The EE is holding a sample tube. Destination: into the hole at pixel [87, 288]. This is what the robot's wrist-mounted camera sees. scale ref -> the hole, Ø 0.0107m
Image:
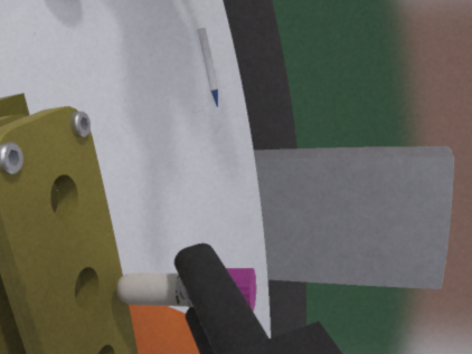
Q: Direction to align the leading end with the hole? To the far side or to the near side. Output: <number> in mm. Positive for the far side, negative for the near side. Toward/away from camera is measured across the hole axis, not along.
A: -11.4
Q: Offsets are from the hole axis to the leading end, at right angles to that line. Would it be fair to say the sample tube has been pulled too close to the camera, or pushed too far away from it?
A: pushed
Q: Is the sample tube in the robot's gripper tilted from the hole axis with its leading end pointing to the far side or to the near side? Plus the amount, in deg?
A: Near side, 5 degrees
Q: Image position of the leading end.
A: (117, 288)
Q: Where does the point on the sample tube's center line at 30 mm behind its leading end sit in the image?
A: (228, 290)
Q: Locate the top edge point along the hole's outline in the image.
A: (89, 266)
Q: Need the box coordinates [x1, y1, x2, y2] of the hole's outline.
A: [74, 267, 98, 309]
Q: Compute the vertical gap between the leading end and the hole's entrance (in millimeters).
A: 2.2 mm
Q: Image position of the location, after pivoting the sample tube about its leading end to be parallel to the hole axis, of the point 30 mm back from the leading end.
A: (225, 299)
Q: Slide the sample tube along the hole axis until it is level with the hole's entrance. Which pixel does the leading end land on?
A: (110, 287)
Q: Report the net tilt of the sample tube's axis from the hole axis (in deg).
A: 6 degrees
